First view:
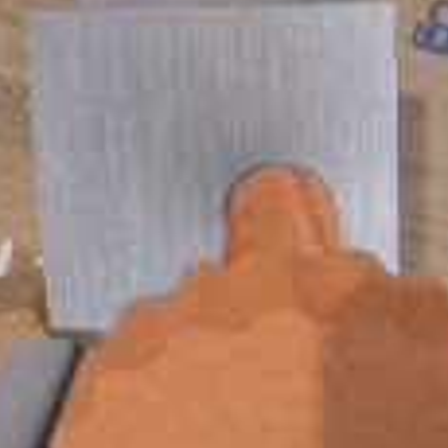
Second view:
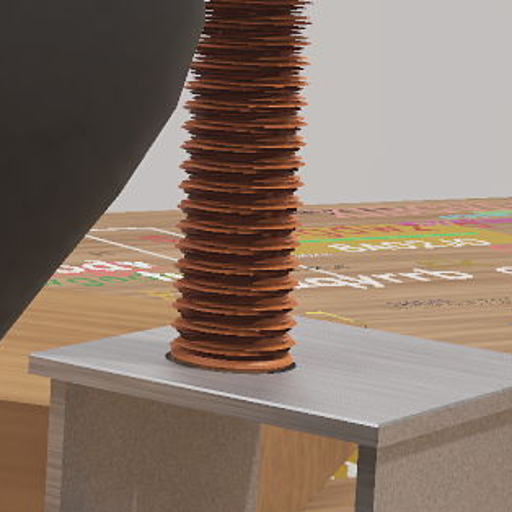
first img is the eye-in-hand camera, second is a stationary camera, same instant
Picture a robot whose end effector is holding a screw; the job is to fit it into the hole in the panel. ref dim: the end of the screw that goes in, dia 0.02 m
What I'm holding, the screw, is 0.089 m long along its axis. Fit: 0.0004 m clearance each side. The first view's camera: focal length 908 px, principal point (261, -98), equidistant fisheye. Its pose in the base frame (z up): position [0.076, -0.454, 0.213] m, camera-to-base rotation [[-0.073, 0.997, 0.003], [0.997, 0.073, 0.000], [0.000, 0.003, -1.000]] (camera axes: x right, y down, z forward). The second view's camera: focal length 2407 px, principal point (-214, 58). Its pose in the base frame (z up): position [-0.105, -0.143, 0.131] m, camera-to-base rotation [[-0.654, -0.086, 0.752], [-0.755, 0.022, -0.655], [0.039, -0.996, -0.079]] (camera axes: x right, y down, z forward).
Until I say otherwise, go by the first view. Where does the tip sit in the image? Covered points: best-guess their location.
(279, 216)

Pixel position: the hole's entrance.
(279, 216)

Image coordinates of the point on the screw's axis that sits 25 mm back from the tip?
(282, 269)

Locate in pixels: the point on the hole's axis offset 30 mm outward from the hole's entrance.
(283, 283)

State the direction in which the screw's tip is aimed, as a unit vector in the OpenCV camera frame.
[0.00, 0.00, 1.00]

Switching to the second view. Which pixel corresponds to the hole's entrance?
(230, 360)

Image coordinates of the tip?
(231, 359)

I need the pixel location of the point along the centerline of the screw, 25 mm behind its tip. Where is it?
(239, 204)

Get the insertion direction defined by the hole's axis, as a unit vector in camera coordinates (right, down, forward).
[-0.04, 1.00, 0.08]

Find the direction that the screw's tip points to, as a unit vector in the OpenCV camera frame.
[-0.04, 1.00, 0.08]

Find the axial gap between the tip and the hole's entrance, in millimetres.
0.2

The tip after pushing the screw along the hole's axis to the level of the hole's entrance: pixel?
(231, 360)

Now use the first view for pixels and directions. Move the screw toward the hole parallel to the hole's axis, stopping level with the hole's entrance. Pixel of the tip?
(279, 215)

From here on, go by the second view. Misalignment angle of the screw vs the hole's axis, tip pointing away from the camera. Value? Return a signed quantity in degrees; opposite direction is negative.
0

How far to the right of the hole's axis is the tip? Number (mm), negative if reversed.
0.1
